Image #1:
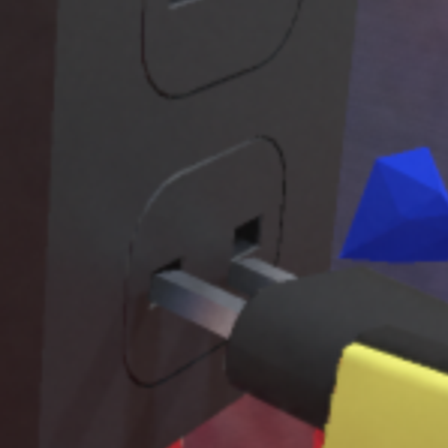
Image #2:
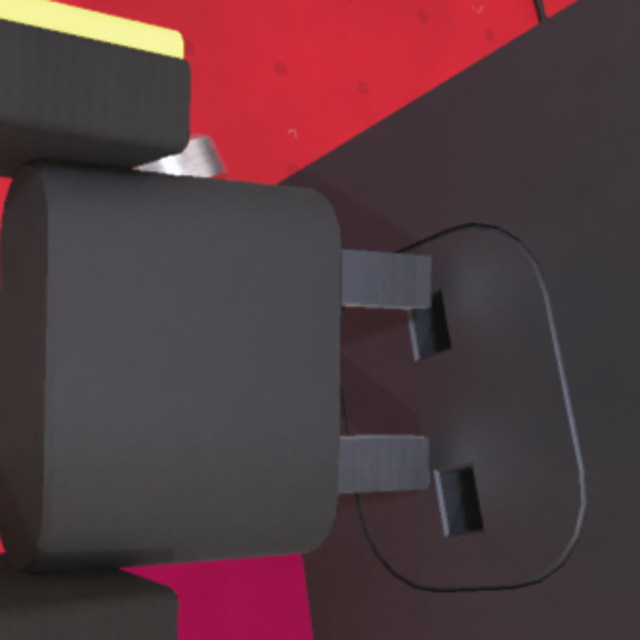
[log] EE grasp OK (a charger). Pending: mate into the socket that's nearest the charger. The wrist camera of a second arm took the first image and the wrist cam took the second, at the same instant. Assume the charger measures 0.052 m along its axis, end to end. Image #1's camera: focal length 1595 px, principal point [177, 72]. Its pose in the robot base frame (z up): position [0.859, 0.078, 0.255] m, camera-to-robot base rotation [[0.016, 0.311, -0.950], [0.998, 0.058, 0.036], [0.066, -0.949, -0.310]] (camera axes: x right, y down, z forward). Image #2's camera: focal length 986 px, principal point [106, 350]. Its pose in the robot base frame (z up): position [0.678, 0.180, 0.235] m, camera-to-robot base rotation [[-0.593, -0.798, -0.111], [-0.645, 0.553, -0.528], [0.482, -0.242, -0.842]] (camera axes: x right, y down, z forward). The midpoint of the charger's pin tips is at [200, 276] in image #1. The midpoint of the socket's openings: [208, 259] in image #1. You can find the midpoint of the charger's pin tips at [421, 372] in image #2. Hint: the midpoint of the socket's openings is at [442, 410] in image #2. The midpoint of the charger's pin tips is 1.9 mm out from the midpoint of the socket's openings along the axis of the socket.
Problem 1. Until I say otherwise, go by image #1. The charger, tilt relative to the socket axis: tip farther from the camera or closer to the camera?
closer
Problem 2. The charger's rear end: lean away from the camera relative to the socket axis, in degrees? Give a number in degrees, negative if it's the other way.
+2
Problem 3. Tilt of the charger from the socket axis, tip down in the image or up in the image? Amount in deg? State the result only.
up, 4 deg
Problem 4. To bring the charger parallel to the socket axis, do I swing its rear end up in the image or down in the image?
up
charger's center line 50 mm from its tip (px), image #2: [41, 366]
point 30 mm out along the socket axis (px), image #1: [379, 320]
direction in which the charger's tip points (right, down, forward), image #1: [-0.80, -0.31, 0.52]
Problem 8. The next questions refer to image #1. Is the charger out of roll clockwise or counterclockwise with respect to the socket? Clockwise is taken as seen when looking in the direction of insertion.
clockwise
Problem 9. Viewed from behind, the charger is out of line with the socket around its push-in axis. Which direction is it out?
Clockwise
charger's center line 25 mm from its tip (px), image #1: [340, 341]
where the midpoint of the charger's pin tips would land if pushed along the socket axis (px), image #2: [432, 372]
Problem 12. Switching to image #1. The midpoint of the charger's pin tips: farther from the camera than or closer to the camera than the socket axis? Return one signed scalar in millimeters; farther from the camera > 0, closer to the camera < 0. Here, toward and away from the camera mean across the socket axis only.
-4.0
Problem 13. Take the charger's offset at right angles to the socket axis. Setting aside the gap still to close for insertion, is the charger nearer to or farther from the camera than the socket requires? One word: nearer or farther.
nearer
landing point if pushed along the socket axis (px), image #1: [190, 272]
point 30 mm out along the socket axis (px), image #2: [246, 410]
